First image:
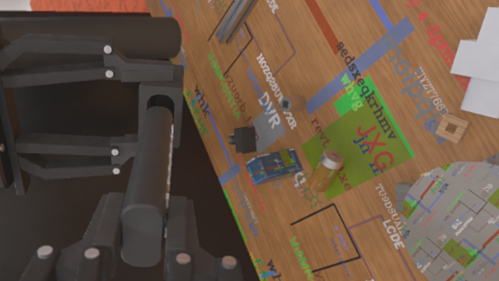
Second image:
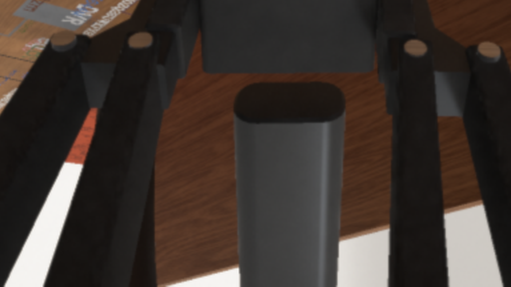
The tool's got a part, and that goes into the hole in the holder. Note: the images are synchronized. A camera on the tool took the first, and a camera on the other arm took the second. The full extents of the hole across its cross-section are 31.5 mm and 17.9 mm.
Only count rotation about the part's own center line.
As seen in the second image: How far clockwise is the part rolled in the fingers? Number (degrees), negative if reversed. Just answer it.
0
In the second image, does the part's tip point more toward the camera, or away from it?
toward
